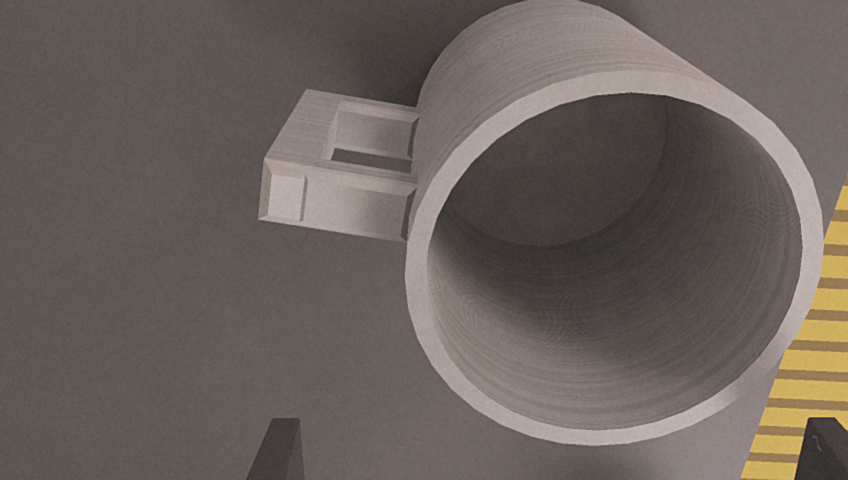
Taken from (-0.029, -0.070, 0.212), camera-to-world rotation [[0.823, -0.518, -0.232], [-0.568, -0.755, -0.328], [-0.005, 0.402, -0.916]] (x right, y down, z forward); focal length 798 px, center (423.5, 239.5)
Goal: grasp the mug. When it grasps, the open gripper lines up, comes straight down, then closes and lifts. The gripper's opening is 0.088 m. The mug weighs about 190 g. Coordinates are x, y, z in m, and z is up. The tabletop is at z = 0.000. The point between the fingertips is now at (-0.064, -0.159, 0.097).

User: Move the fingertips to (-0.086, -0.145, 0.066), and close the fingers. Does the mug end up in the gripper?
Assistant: No

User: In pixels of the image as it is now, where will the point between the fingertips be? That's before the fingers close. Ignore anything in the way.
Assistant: (407, 368)

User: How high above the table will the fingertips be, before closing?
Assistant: 0.066 m
